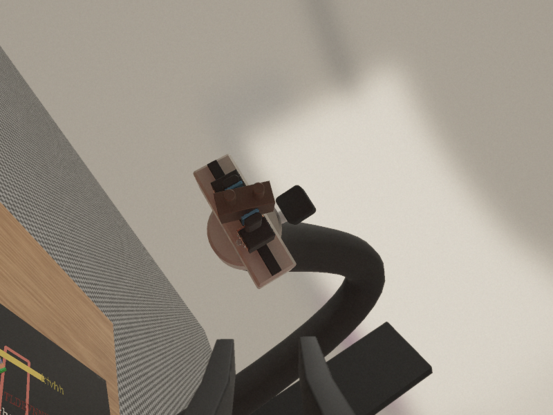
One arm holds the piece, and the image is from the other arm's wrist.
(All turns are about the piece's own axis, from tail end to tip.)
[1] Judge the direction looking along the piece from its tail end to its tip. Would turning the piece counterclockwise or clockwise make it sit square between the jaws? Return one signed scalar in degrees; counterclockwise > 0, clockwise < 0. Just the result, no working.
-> -16
